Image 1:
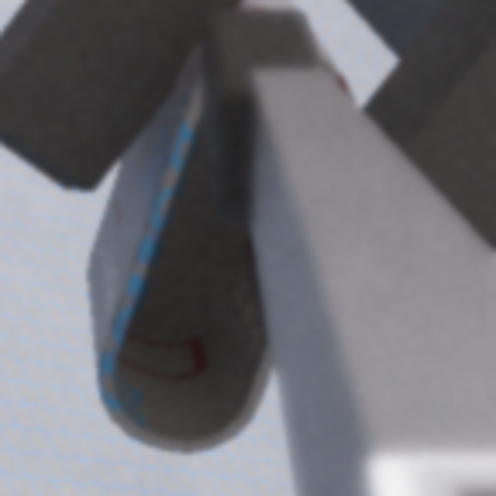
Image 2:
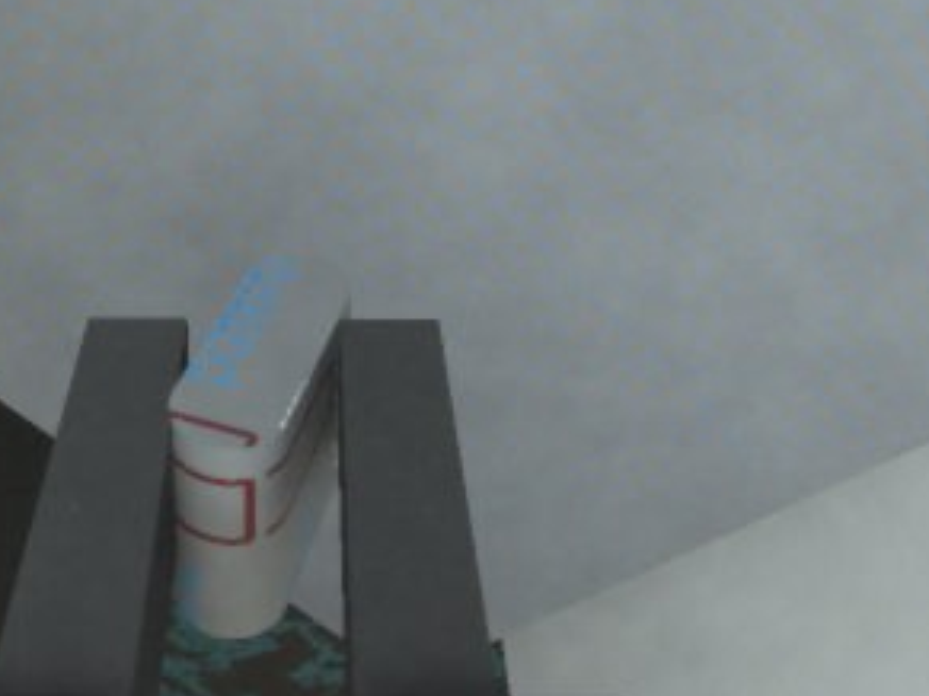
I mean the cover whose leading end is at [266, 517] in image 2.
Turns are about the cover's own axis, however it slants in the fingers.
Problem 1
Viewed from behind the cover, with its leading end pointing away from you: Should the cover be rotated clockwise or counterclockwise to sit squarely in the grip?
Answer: counterclockwise
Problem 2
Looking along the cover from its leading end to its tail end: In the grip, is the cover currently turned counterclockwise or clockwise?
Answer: counterclockwise
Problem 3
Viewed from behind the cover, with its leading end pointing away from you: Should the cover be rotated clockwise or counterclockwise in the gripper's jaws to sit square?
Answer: counterclockwise
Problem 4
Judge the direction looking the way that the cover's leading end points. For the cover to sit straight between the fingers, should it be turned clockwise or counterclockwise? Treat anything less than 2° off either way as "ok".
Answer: counterclockwise
